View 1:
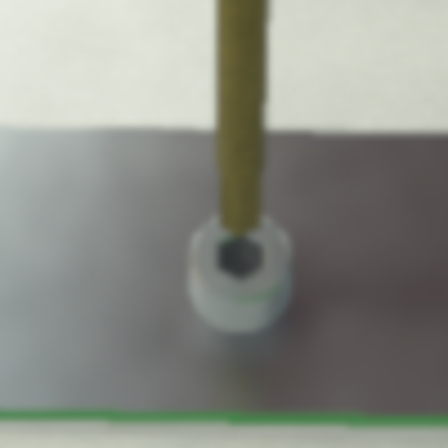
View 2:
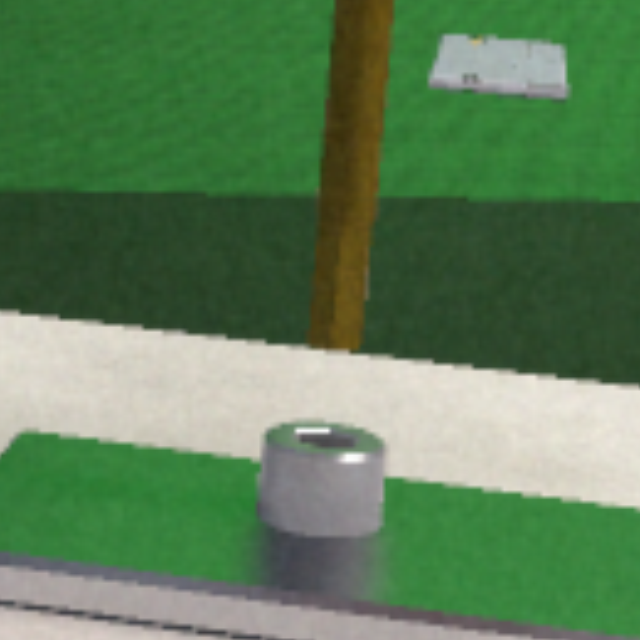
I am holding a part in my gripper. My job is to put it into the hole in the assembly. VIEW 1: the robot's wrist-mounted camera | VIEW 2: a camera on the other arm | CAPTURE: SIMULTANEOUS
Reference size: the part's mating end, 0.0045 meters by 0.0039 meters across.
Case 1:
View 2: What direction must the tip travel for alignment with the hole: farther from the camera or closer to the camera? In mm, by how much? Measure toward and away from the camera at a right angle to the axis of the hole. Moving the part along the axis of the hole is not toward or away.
0 mm

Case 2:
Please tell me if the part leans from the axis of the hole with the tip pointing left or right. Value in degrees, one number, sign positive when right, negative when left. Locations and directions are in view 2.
0
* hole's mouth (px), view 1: (240, 255)
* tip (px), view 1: (240, 217)
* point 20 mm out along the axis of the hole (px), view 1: (241, 148)
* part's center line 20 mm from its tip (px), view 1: (241, 104)
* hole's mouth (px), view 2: (325, 437)
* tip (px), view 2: (334, 346)
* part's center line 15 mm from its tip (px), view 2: (351, 154)
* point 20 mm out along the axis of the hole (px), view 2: (347, 184)
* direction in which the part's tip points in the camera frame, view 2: [-0.07, 0.98, 0.17]
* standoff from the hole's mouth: 7 mm
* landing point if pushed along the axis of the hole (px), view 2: (326, 438)
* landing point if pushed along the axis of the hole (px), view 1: (239, 255)
